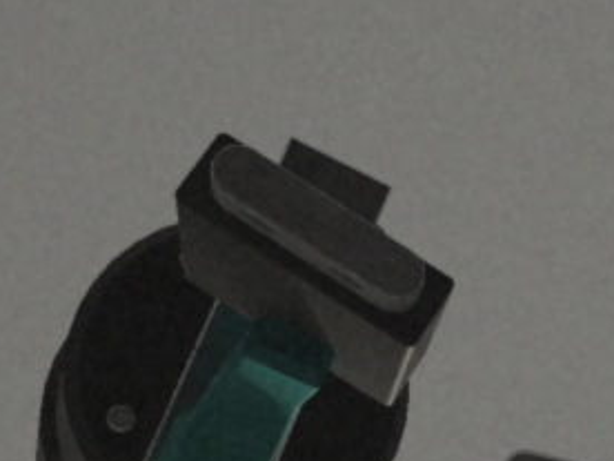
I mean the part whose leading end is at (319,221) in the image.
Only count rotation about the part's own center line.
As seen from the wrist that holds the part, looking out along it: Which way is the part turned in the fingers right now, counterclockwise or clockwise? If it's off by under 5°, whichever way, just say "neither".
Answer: Counterclockwise
